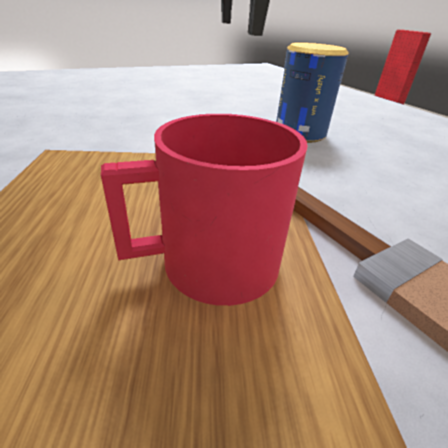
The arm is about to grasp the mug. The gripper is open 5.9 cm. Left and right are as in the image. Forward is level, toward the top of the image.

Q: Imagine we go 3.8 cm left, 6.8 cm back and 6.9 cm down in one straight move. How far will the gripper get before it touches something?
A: About 7.6 cm
